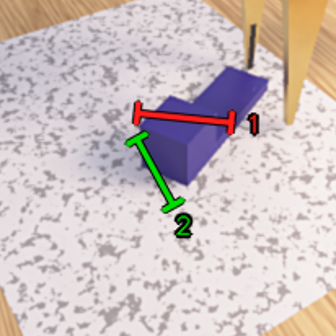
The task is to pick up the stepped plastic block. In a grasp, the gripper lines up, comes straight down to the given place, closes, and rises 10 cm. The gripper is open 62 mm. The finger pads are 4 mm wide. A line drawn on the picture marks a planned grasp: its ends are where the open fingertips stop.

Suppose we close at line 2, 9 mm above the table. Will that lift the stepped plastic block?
No.
